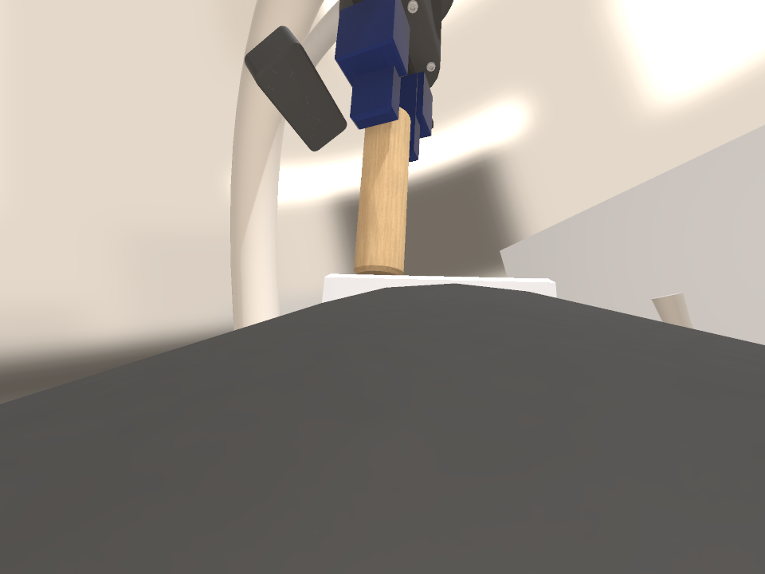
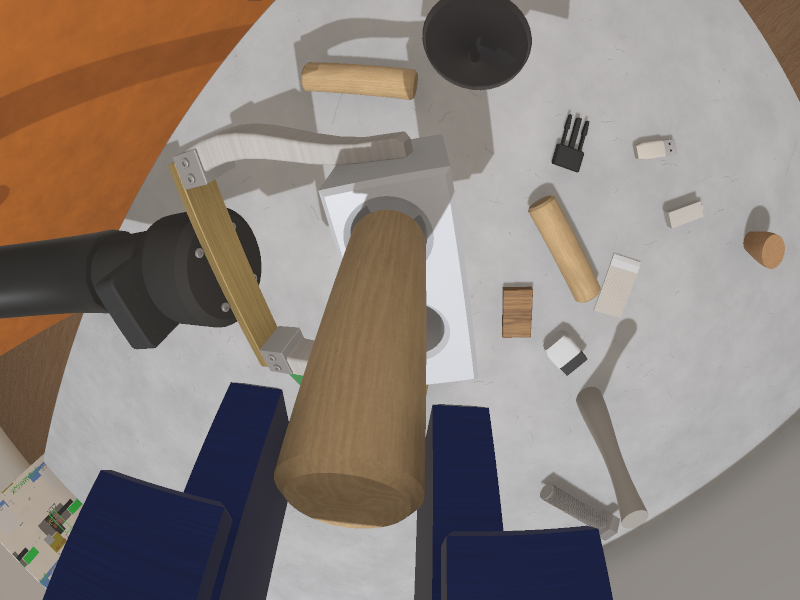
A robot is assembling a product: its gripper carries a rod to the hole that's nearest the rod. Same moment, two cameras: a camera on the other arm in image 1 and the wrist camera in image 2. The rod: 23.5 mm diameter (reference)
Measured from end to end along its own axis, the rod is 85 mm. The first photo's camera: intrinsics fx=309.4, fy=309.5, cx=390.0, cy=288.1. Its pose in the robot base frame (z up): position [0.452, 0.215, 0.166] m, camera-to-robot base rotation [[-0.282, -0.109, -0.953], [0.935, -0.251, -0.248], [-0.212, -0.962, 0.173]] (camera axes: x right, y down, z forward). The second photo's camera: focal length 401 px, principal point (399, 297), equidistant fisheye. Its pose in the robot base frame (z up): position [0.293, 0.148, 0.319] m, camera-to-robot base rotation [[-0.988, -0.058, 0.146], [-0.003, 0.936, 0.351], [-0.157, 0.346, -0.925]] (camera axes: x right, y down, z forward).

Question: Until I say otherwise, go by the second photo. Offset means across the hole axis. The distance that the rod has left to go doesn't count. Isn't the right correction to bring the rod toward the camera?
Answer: No
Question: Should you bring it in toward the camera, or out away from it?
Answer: Out away from it
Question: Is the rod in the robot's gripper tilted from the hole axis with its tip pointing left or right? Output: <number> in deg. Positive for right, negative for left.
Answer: 0
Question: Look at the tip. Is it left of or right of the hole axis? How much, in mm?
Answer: right, 0.2 mm
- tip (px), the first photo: (378, 276)
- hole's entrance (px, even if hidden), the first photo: (379, 283)
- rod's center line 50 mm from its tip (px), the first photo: (384, 179)
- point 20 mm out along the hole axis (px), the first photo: (381, 243)
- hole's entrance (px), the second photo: (388, 238)
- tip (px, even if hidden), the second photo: (388, 242)
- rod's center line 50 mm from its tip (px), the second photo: (370, 350)
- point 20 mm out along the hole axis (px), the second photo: (383, 270)
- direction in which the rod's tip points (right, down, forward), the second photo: [0.05, -0.57, 0.82]
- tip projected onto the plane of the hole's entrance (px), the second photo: (389, 236)
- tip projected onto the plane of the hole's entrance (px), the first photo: (377, 284)
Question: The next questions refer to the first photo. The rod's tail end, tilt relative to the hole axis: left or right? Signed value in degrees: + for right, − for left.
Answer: 0
